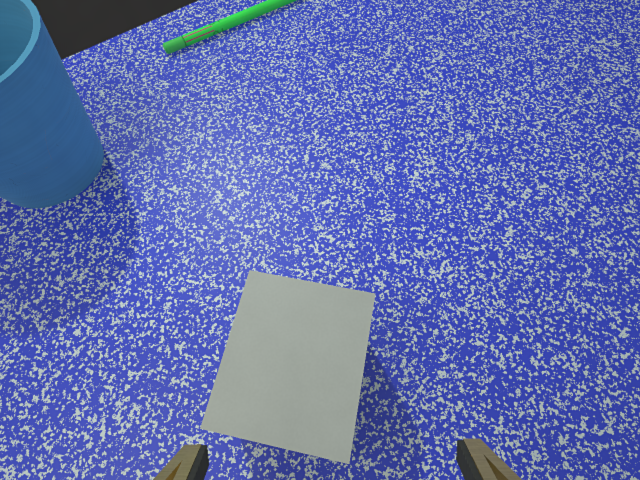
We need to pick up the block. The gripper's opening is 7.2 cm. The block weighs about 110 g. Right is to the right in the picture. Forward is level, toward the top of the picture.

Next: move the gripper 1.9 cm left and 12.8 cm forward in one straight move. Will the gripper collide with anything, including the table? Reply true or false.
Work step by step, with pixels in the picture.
Path of the gripper's tip: [331, 451] to [283, 121]
Height above the table: 5.2 cm to 5.2 cm
After 0.4 cm, a finger hits the block at [205, 428].
Answer: true
